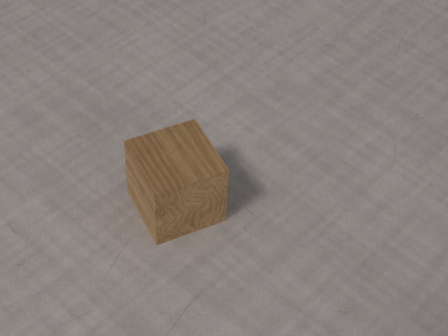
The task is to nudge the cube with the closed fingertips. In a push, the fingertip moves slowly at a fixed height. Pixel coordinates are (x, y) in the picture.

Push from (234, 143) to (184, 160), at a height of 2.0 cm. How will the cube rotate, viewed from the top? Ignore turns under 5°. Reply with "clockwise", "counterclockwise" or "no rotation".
counterclockwise

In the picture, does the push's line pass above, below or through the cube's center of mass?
Above it

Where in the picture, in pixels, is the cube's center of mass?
(175, 181)

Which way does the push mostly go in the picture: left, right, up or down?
left
